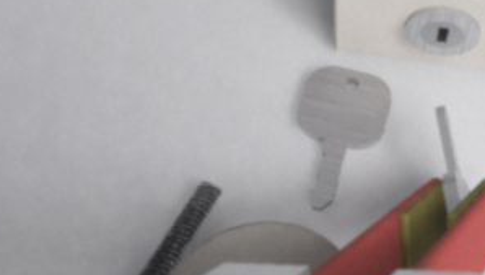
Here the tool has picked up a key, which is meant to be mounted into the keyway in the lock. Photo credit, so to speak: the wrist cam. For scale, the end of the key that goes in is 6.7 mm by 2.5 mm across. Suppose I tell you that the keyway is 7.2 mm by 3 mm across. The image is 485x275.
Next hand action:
Tilt the key's rear end 12° left and 5° to the near side, pivoting on its leading end. Turn it 21° clockwise, as seen from its rear end. Move the key 1.1 mm to the far side. Then guide it straight in.
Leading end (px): (440, 107)
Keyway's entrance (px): (442, 34)
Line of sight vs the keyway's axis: 55°
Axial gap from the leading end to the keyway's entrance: 24.6 mm
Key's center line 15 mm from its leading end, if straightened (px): (439, 157)
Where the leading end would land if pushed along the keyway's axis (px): (443, 32)
